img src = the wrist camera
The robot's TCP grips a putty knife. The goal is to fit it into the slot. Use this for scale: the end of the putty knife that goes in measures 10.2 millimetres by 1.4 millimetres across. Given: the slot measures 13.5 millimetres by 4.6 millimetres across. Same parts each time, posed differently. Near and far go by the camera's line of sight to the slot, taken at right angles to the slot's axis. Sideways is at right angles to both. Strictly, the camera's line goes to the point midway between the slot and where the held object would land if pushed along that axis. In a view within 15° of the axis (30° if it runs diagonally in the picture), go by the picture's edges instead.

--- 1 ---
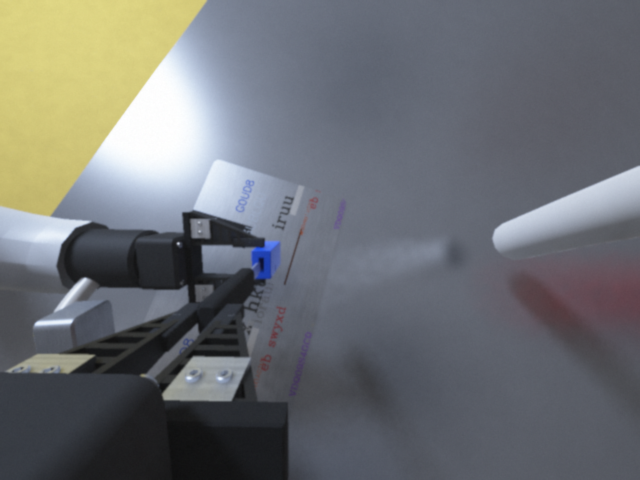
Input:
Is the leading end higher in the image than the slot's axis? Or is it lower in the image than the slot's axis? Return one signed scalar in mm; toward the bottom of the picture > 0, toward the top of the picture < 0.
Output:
0.0

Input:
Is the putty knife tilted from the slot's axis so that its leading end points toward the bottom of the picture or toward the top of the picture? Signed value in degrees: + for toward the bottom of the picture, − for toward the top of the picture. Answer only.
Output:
0

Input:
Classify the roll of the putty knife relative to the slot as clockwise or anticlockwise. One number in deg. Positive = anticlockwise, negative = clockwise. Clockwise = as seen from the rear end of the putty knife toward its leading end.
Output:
0
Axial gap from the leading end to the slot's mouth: 5.3 mm

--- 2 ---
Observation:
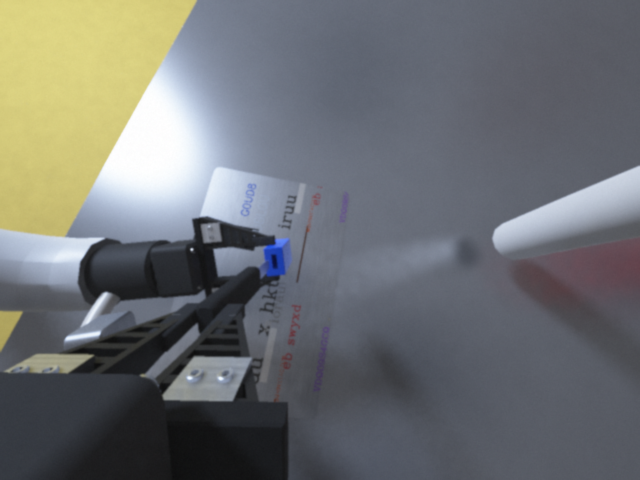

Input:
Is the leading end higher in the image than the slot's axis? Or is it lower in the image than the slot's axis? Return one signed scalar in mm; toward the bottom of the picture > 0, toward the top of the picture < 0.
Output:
0.0

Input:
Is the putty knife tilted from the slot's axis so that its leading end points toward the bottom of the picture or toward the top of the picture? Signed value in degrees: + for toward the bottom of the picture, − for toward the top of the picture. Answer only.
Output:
-1

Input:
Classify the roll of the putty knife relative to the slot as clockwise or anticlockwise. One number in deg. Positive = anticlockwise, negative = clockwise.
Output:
-6

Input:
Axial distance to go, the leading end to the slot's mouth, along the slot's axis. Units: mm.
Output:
Can't tell exactly from this far: about 0 to 18 mm. A closer look would help.

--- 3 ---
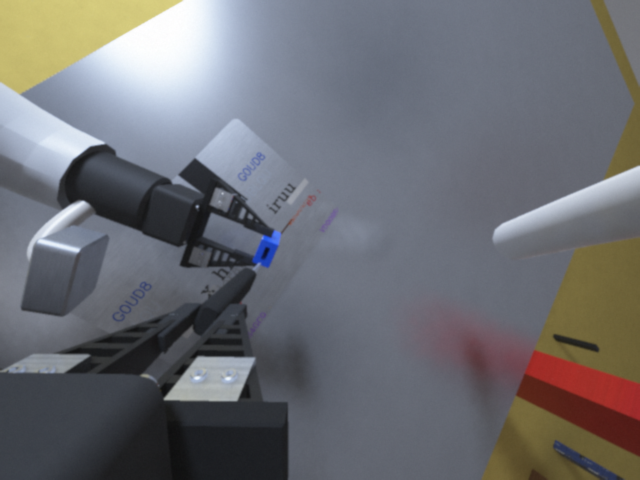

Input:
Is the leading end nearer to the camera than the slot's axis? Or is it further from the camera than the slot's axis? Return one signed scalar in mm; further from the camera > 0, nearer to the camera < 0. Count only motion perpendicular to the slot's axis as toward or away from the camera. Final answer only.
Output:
3.9

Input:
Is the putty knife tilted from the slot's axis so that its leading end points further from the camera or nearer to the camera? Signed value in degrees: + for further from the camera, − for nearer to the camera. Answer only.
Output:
3

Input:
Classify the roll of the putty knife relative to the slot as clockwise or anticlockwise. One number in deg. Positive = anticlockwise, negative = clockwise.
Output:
-1

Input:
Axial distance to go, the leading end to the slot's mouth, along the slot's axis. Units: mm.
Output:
Can't tell exactly from this far: about 12 to 36 mm. A closer look would help.

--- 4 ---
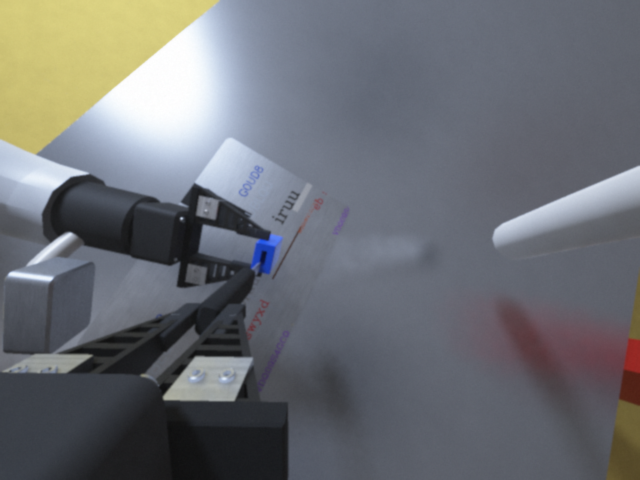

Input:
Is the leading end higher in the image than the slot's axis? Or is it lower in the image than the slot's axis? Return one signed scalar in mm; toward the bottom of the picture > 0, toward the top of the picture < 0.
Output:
7.1

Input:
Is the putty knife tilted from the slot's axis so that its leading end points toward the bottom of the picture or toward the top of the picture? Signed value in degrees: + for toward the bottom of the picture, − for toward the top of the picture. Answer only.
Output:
1

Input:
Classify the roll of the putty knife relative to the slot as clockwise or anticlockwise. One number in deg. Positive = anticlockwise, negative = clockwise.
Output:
-2

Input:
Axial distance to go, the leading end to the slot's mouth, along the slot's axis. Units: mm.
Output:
Can't tell exactly from this far: about 0 to 9 mm. A closer look would help.

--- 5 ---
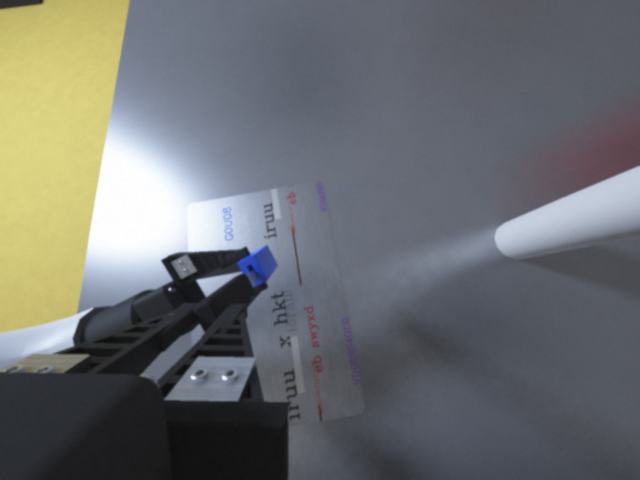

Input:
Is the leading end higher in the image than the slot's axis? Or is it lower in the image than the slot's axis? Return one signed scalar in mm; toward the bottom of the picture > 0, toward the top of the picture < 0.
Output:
2.6

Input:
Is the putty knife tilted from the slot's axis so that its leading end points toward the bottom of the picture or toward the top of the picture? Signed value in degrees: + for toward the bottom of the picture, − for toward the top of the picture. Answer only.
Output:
5

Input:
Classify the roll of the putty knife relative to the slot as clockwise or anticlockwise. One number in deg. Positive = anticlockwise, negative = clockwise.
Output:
-1
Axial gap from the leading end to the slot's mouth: 0.4 mm

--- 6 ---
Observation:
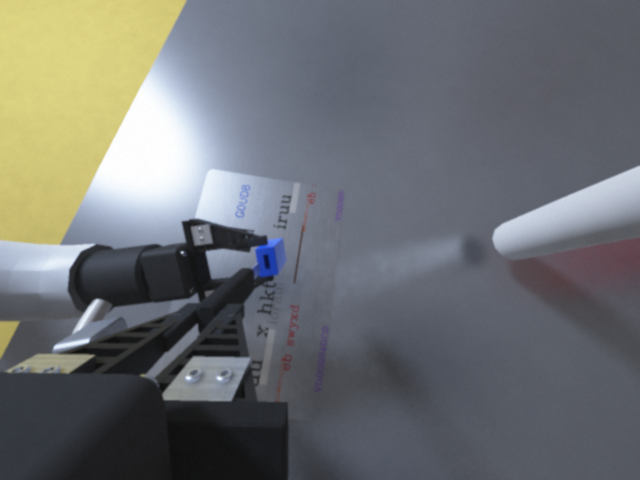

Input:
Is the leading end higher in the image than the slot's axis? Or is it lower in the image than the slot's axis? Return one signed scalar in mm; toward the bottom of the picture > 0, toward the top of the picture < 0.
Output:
2.7

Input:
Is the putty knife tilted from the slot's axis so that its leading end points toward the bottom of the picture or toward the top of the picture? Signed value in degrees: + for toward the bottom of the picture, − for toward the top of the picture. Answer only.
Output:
0

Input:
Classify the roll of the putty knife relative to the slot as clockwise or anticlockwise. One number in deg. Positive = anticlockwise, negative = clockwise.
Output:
-8

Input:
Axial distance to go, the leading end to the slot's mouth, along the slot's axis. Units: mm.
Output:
Can't tell exactly from this far: about 0 to 14 mm. A closer look would help.

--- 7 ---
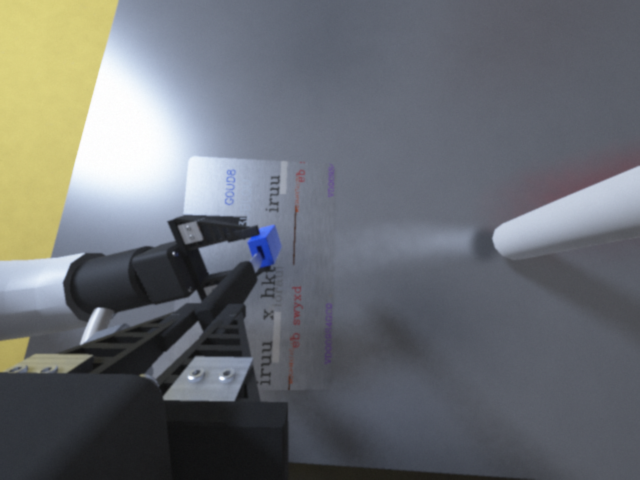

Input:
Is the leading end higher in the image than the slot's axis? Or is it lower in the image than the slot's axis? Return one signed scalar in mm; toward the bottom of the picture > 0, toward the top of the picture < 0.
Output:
1.8

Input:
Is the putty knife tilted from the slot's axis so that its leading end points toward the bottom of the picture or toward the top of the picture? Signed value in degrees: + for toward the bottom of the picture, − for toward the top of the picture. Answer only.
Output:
1

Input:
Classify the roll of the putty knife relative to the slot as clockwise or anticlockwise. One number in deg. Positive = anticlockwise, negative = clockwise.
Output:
1
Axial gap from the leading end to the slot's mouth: 3.2 mm

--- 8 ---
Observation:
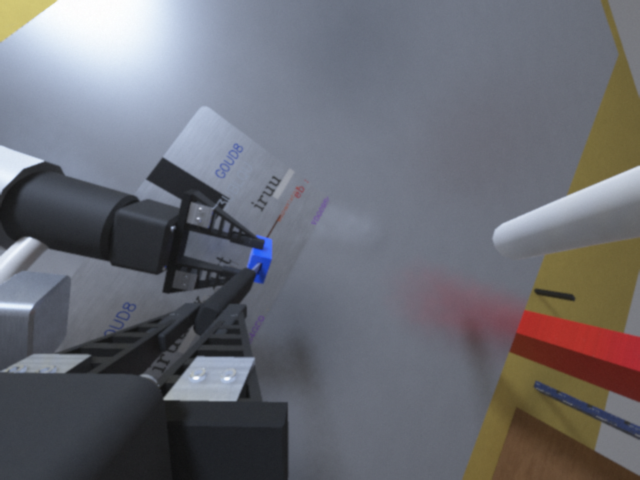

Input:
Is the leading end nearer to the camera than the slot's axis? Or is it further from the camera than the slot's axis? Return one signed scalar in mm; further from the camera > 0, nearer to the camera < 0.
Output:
-3.3

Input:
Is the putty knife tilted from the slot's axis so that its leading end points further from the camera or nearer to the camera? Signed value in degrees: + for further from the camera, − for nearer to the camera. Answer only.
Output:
9

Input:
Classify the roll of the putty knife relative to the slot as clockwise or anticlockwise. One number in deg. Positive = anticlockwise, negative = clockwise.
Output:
-3
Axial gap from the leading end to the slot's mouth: 0.6 mm
